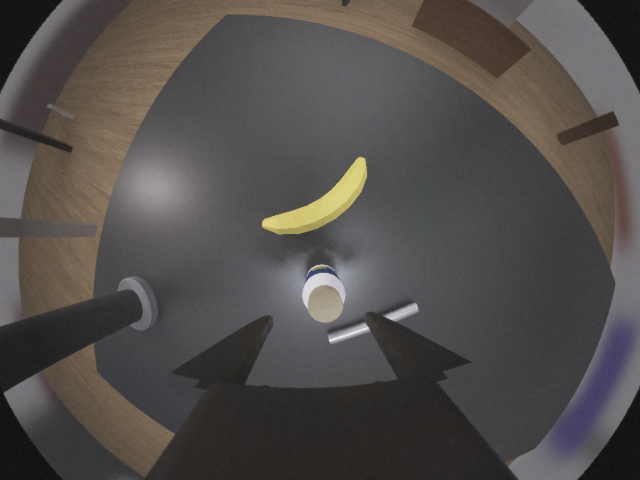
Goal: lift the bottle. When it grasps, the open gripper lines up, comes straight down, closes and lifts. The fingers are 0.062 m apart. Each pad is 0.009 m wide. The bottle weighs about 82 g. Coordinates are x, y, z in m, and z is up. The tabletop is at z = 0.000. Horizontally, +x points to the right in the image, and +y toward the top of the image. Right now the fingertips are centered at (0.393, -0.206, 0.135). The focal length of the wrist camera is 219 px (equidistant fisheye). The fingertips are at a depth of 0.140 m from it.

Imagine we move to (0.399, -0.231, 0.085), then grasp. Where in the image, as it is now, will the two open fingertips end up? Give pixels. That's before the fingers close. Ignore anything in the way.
(291, 326) and (358, 324)

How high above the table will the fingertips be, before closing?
0.085 m

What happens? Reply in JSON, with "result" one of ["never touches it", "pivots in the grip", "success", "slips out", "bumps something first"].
{"result": "never touches it"}

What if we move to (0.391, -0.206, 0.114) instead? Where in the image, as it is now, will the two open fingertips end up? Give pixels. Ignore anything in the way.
(276, 311) and (357, 308)

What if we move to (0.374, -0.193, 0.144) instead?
(241, 306) and (339, 305)

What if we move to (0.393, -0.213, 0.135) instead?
(273, 330) and (364, 327)

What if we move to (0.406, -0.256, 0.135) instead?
(296, 380) and (377, 374)

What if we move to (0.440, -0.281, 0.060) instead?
(333, 358) and (387, 353)

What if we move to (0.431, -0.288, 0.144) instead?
(329, 416) and (405, 406)

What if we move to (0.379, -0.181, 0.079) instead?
(269, 272) and (337, 270)
